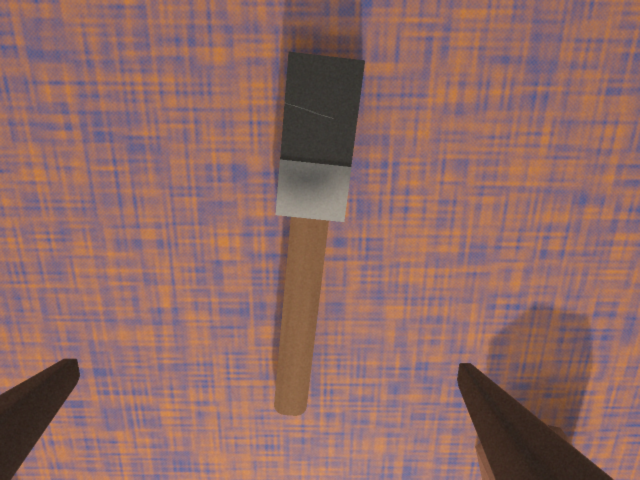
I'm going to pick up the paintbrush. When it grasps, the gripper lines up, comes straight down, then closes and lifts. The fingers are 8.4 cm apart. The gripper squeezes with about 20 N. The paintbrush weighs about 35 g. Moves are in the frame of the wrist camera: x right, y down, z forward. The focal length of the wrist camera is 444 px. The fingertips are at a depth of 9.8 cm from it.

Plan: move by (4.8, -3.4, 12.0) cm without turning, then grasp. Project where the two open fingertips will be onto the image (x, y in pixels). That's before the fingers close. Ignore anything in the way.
(309, 228) and (479, 230)

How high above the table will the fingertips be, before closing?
0.4 cm

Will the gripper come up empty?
Yes

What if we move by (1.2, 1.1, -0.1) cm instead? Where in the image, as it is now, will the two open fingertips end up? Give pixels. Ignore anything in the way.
(133, 417) and (513, 421)

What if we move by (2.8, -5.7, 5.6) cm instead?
(246, 156) and (488, 159)

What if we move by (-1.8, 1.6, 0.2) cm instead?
(4, 433) and (375, 437)

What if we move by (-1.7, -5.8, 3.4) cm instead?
(82, 140) and (364, 145)
